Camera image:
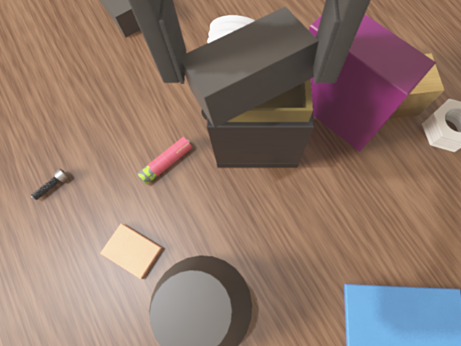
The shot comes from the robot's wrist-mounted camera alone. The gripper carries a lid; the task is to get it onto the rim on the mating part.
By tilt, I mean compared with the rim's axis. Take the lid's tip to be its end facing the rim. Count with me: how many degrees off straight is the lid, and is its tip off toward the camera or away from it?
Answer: 8 degrees, toward the camera.
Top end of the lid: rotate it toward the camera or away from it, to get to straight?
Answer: Toward
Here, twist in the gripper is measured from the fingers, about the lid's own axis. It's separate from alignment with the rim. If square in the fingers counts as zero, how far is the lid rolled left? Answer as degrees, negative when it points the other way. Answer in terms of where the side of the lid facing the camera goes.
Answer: -29
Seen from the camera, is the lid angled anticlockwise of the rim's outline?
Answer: Yes
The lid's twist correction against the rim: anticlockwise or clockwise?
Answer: The twist correction is clockwise.
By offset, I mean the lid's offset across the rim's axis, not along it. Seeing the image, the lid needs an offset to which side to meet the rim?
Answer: The right
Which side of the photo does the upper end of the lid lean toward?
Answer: The left.
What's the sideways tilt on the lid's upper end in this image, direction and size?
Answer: Left, 6°
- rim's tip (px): (260, 90)
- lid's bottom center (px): (251, 84)
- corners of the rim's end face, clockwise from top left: (211, 70), (310, 70), (312, 110), (209, 110)
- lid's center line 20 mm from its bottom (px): (247, 53)
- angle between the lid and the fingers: 10°
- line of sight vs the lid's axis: 43°
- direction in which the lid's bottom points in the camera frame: [0.10, 0.41, 0.91]
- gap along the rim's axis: 5 mm
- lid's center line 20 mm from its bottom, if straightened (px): (252, 57)
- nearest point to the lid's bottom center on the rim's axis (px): (261, 83)
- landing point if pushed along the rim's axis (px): (251, 90)
